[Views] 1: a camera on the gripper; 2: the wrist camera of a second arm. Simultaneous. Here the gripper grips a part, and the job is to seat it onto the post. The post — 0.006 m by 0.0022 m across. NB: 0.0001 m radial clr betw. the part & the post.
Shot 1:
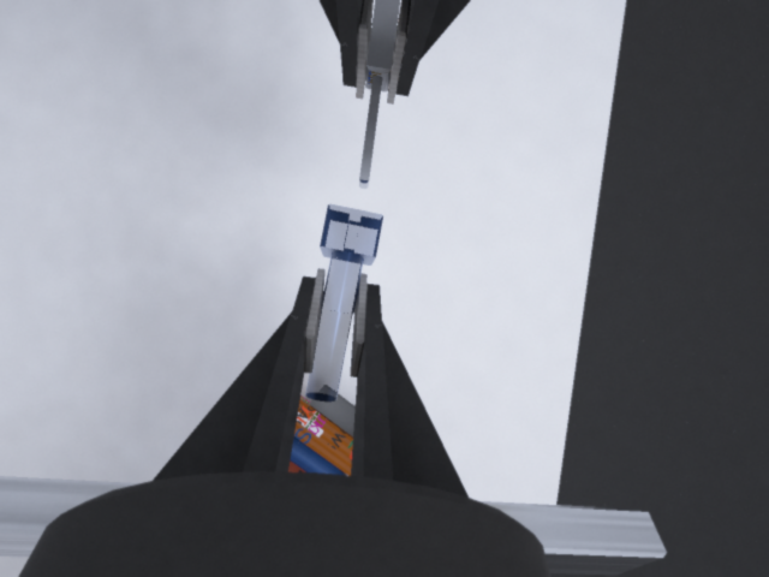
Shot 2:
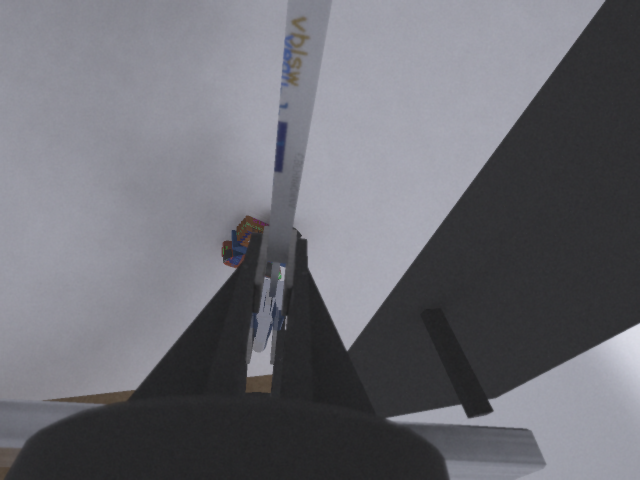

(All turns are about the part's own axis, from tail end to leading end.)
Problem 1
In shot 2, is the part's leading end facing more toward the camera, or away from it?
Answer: toward
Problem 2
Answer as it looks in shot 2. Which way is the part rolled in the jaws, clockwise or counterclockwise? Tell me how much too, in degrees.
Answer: 1° clockwise
